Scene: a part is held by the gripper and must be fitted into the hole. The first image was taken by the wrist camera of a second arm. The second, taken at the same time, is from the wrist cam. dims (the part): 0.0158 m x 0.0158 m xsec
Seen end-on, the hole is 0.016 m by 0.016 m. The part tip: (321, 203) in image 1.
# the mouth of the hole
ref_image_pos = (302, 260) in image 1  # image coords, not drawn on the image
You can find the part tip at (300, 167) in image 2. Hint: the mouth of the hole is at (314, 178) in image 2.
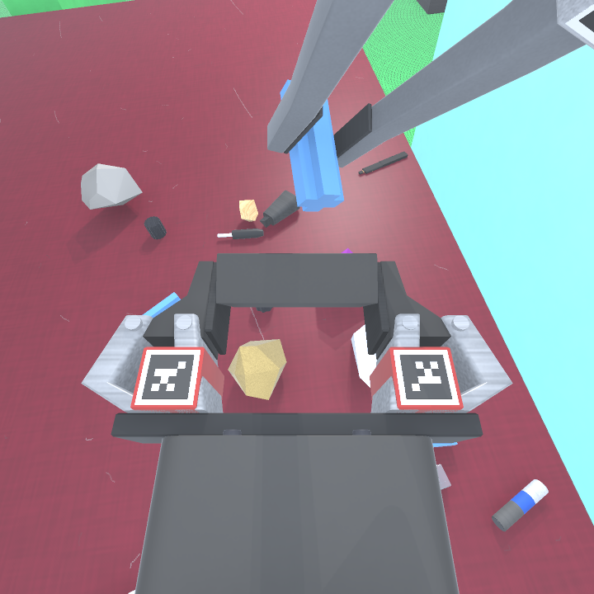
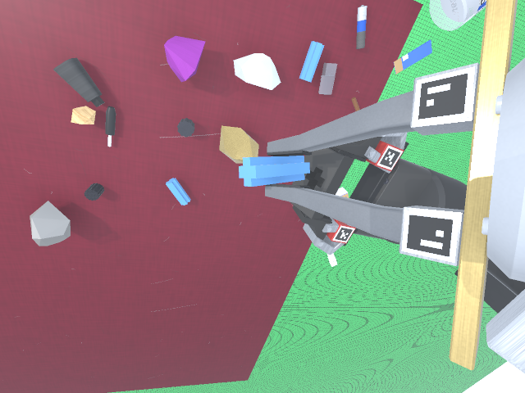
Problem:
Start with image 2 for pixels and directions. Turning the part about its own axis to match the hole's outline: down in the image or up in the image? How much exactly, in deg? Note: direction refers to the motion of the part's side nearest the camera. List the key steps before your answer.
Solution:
Across its tip, its midline runs from (300, 155) to (300, 179)
Matched to the hole, that would run from (304, 156) to (296, 178)
So it's rolled about 26° up in the image
Answer: 26° down
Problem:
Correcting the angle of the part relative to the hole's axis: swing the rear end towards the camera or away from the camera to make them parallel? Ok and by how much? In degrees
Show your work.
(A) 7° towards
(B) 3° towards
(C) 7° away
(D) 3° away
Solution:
If it were straight, the part would be seen about 38° from end-on
It's seen about 41° from end-on
Its rear end leans 41 - 38 = 3° away from the camera, so its tip points towards the camera
Answer: B
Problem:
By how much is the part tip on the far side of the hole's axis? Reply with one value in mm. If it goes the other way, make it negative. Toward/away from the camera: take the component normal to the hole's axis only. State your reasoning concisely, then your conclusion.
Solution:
Image 2: tip at (300, 167), hole at (314, 178)
Image 1: tip at (321, 203), hole at (302, 260)
Let g be the gap along the axis, d the offset away from image 2's camera, and s the offset downward in image 2
s ≈ -6.3 mm
In image 2 it looks 9.9 mm out along the axis: 0.56 g + 0.83 d + 0.03 s = 9.9
In image 1 it looks 20.3 mm out along the axis: 0.98 g - 0.17 d + 0.07 s = 20.3
Solving: g = 20.8 mm, d = -1.9 mm
Answer: -1.9
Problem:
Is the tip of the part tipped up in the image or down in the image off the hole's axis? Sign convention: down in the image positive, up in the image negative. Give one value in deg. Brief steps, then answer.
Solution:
Tip at (300, 167)
30 mm back along its center line: (265, 170)
If it were straight, that would be at (268, 163)
The difference has a component of 7.1 px down in the image
At about 1.74 px/mm, that's 7.1 / 1.74 = 4.1 mm
Its rear end leans asin(4.1 / 30) = 8° that way, so its tip points up in the image
Answer: -8
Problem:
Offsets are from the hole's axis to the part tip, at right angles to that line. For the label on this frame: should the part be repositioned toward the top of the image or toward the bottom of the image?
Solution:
Bottom
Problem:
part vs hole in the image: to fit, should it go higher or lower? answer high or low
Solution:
low
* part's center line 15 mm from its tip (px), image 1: (314, 163)
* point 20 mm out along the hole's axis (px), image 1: (302, 205)
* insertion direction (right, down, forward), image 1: [0.00, 1.00, -0.07]
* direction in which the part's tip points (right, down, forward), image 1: [0.15, 0.99, -0.07]
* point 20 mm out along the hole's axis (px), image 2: (297, 177)
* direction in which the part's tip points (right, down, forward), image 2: [0.77, -0.13, 0.62]
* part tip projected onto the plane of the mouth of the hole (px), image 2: (317, 170)
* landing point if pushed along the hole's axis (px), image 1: (321, 260)
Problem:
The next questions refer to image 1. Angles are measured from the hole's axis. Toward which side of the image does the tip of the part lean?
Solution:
Right
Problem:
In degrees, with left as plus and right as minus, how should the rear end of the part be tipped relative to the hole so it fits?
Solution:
-9°
